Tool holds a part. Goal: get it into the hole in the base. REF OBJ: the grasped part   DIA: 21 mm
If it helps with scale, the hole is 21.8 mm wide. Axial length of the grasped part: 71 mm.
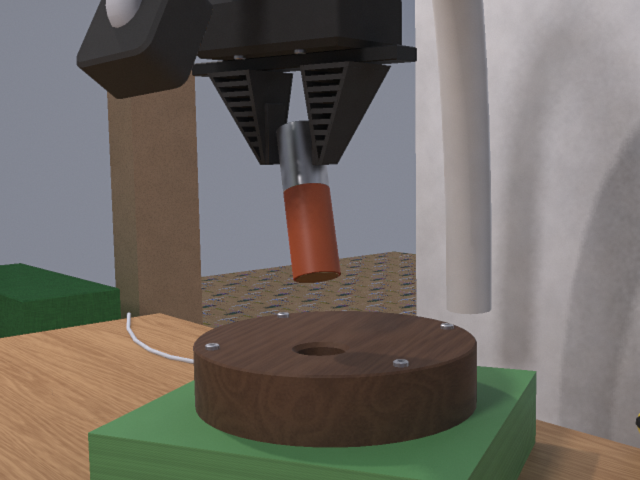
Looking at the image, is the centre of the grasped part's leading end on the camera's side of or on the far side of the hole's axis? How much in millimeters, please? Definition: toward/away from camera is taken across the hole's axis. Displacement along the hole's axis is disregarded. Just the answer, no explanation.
0.9 mm to the far side
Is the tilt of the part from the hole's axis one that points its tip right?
yes
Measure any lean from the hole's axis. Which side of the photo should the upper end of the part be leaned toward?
The right.
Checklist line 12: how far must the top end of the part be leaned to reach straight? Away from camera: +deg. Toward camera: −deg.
-22°
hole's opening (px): (321, 348)
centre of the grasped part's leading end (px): (317, 277)
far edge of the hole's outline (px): (320, 342)
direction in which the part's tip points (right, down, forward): [0.12, 0.96, -0.26]
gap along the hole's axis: 31.3 mm
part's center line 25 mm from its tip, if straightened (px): (316, 220)
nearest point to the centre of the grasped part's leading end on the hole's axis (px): (319, 278)
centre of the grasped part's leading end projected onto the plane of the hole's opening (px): (318, 348)
